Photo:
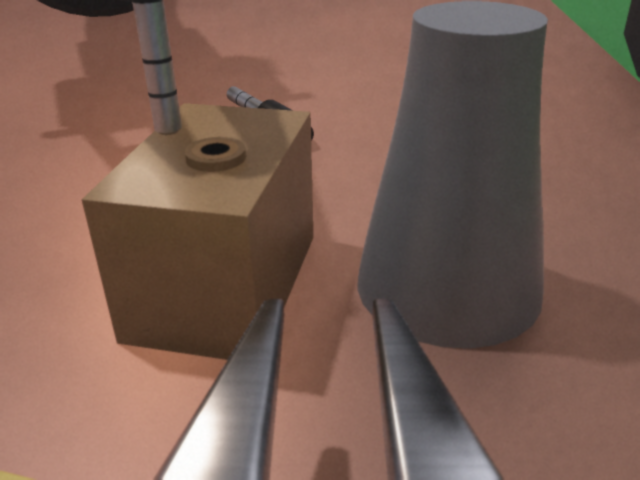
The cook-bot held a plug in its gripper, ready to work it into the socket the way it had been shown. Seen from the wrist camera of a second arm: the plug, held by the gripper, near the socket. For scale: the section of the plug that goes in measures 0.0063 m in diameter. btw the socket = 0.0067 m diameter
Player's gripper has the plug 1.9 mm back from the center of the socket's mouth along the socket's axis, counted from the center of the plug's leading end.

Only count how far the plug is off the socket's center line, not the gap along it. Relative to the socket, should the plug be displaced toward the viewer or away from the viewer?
Toward the viewer

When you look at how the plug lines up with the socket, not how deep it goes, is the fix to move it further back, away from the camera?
No
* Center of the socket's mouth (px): [215, 149]
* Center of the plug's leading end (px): [168, 131]
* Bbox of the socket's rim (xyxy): [200, 142, 229, 155]
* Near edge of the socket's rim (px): [216, 155]
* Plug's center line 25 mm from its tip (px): [151, 20]
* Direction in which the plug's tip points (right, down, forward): [0.04, 0.86, 0.51]
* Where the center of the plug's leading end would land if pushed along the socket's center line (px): [170, 139]
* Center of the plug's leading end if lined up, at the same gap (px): [214, 141]
